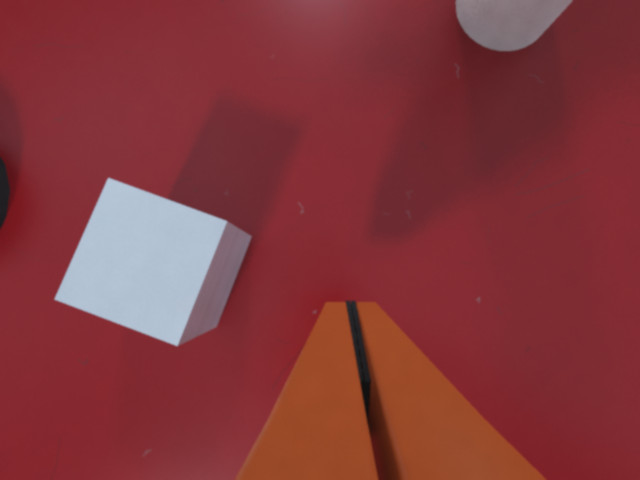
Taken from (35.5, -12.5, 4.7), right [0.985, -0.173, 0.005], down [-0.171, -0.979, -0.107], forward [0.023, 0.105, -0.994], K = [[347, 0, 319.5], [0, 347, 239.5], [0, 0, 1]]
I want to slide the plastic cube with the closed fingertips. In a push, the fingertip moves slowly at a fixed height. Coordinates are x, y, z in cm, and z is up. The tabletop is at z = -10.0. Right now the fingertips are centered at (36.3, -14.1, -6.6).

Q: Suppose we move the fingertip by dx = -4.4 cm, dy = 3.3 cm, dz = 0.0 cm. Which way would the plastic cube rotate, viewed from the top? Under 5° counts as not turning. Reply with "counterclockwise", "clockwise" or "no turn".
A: counterclockwise

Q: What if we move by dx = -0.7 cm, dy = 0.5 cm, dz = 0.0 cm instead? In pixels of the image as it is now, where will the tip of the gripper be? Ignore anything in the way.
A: (324, 311)

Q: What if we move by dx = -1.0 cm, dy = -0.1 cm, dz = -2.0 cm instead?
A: (319, 322)
